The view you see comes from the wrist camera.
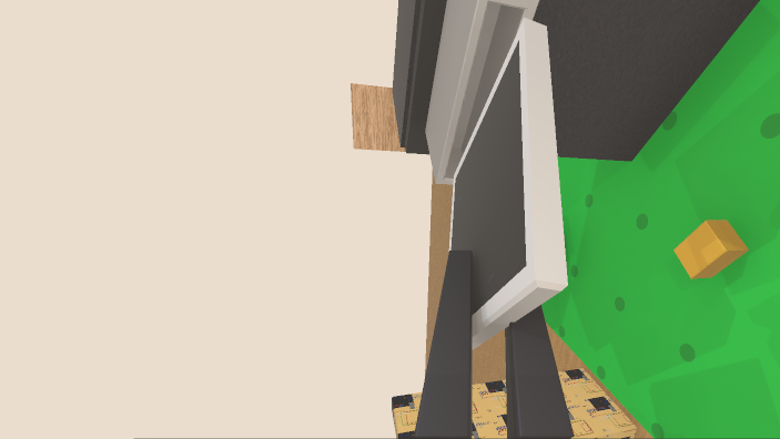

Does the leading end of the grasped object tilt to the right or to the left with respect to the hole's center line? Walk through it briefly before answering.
Leading end at (490, 115)
50 mm back along its center line: (488, 249)
If it were straight, that would be at (530, 241)
The difference has a component of 43.2 px to the left
At about 3.73 px/mm, that's 43.2 / 3.73 = 11.6 mm
Its back end leans asin(11.6 / 50) = 13° that way, so its leading end points to the right
=> right
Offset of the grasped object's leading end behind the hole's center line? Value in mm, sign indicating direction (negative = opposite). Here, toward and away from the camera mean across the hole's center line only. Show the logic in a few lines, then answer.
Leading end at (490, 115), hole at (476, 111)
Gap along the axis ≈ 12.2 mm
Pushed straight in, it lands at (482, 91)
Its miss has a component of 17.0 px toward the viewer
Scale that way ≈ 2.44 px/mm
Offset = 17.0 / 2.44 = 7.0 mm
=> -7.0
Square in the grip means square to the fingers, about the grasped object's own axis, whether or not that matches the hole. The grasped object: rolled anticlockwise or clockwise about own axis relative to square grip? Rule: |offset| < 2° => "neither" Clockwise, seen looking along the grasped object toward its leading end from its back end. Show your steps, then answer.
Across its leading end, its midline runs from (483, 113) to (496, 117)
Square in the fingers, that would run from (483, 115) to (497, 115)
So it's rolled about 19° clockwise
=> clockwise
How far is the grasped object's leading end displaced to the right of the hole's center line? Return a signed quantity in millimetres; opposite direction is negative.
3.9
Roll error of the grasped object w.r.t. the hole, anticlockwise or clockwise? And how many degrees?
clockwise, 4°
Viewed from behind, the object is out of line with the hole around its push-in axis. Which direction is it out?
Clockwise
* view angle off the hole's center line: 40°
